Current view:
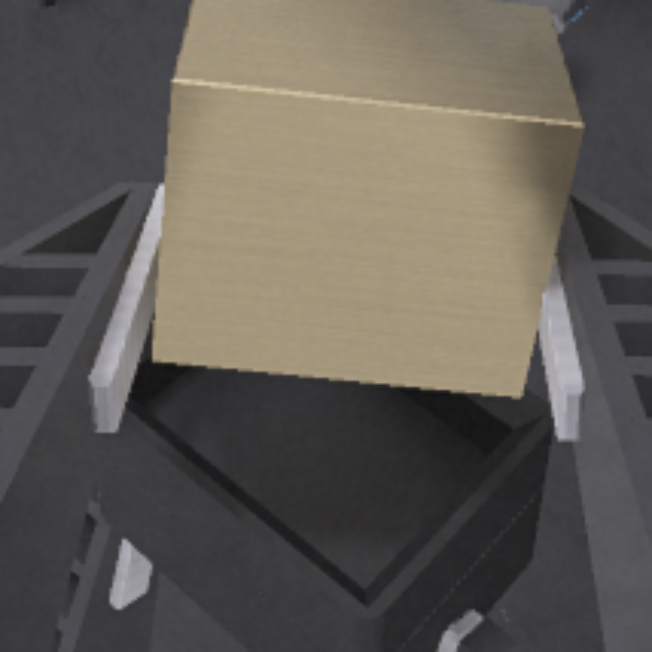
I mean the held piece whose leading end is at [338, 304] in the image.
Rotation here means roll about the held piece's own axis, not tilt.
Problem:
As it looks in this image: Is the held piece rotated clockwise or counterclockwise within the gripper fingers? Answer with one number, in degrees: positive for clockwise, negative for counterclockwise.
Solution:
-2
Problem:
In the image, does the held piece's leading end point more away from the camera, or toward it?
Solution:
Away
